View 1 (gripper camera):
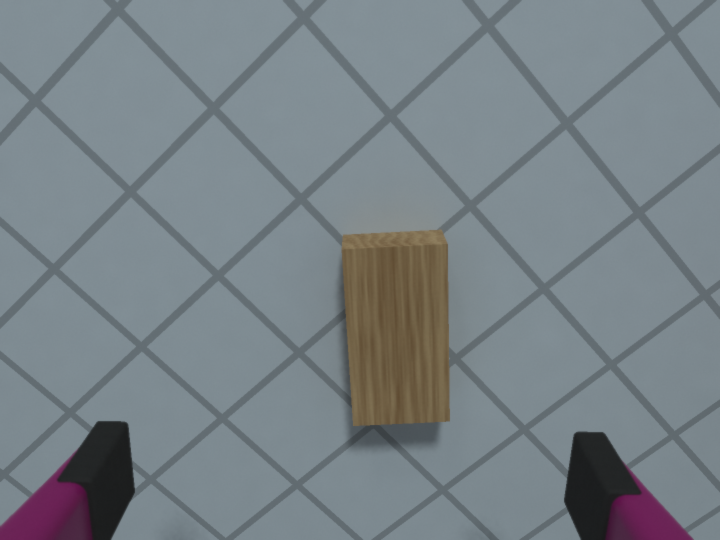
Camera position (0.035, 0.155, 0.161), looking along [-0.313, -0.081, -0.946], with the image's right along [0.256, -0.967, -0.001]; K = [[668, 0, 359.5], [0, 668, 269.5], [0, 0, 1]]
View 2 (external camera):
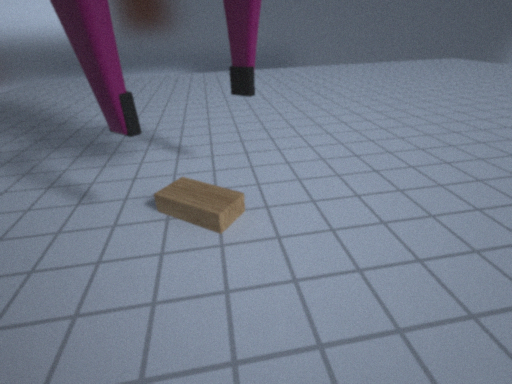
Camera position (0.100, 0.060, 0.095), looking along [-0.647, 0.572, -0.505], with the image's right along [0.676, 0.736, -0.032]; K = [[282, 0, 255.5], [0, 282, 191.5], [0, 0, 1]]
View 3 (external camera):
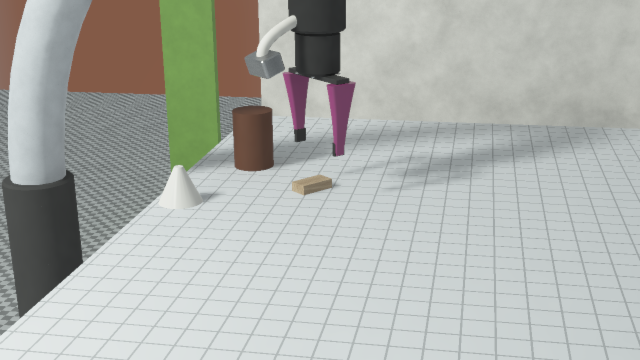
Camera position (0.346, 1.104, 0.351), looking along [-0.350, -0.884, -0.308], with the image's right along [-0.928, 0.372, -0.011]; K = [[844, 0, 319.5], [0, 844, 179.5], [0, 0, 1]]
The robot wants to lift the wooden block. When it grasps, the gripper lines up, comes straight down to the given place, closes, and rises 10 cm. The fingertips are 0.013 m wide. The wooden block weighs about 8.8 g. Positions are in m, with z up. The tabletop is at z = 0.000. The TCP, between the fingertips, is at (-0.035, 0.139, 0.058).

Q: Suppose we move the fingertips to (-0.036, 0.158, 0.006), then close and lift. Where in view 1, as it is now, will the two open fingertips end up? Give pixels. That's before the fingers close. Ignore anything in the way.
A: (121, 323) and (435, 330)

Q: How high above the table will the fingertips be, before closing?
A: 0.006 m

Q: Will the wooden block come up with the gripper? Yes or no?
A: No
